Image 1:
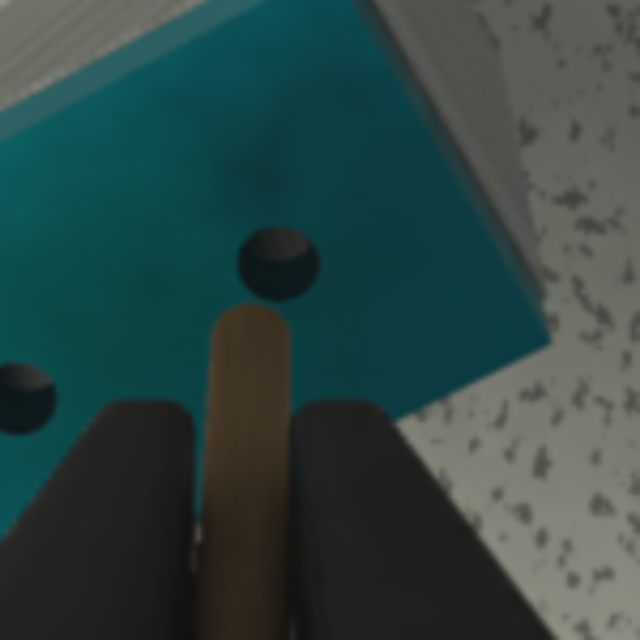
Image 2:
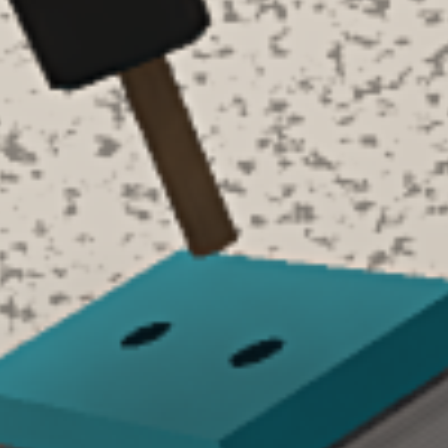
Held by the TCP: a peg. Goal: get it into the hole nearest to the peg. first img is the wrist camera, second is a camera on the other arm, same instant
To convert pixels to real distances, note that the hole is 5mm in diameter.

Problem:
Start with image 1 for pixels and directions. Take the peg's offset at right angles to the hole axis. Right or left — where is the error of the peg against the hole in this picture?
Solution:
Left
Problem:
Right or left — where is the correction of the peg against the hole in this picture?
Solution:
Right
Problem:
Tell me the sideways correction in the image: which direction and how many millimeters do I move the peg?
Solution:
Right, 2 mm
